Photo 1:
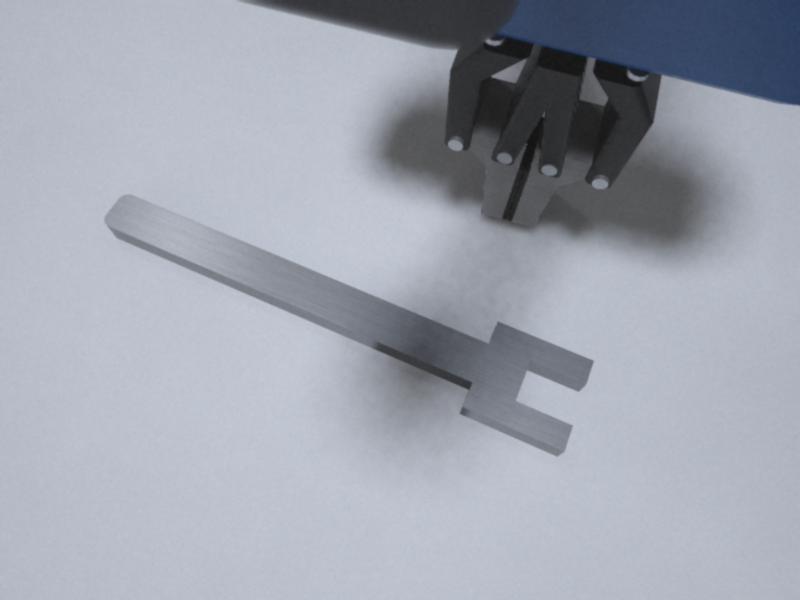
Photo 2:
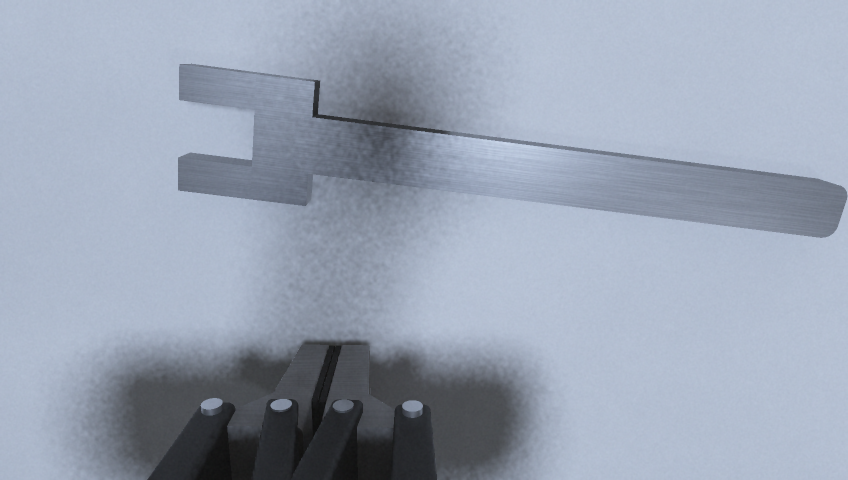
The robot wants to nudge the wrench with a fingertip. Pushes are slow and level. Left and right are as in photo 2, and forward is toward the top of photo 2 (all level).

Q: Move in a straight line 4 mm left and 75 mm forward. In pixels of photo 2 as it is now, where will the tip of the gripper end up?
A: (305, 107)

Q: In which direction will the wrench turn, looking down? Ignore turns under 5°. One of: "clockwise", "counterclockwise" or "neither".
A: clockwise

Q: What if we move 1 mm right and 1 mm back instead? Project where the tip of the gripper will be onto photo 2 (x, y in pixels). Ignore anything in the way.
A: (339, 384)
